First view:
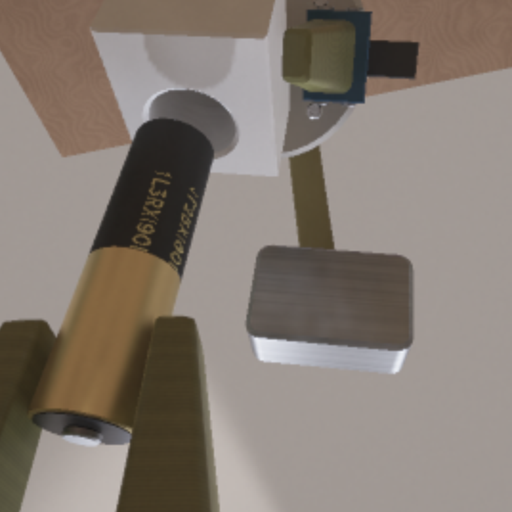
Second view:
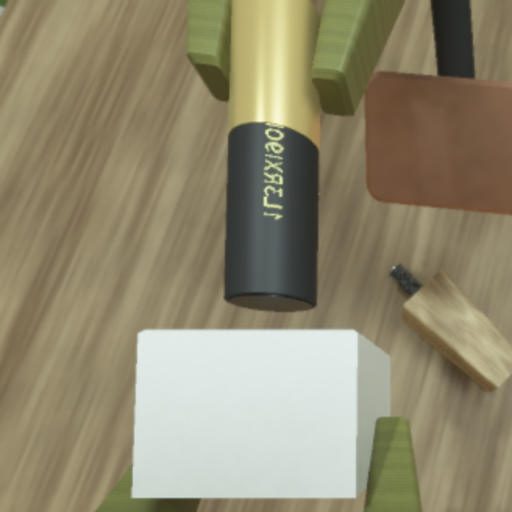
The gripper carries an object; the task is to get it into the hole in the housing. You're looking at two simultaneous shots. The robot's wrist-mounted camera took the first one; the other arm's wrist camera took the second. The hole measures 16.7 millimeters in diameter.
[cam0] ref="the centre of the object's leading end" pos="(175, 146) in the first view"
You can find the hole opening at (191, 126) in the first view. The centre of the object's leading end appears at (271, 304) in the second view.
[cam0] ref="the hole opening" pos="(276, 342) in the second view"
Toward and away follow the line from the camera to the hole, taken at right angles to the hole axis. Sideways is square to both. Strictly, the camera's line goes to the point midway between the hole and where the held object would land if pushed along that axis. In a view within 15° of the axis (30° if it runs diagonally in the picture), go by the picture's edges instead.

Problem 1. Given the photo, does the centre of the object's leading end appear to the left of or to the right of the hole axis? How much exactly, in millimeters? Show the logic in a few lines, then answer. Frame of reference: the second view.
Tip at (271, 304), hole at (276, 342)
Gap along the axis ≈ 6.4 mm
Pushed straight in, it lands at (271, 343)
Its miss has a component of 5.2 px to the left
Scale that way ≈ 6.61 px/mm
Offset = 5.2 / 6.61 = 0.8 mm
So: Left, 0.8 mm
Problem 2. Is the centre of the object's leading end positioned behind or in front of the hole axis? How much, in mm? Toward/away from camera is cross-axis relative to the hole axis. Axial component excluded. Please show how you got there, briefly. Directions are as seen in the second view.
The second view: tip at (271, 304), hole at (276, 342)
The first view: tip at (175, 146), hole at (191, 126)
Let g be the gap along the axis, d the offset away from the second view's camera, and s the offset to the right in the second view
s ≈ -0.8 mm
In the second view it looks 6.2 mm out along the axis: 0.99 g - 0.12 d = 6.2
In the first view it looks -1.7 mm across the axis (right is positive): -0.69 d + 0.72 s = -1.7
Solving: g = 6.5 mm, d = 1.6 mm
So: Behind, 1.6 mm
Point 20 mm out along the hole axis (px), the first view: (165, 211)
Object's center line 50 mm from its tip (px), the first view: (83, 430)
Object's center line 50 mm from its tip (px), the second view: (278, 14)
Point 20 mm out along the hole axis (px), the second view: (278, 220)
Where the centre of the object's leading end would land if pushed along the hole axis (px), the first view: (183, 121)
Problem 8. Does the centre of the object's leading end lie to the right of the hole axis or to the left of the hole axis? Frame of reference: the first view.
Left
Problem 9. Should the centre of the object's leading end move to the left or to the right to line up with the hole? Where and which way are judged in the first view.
Right
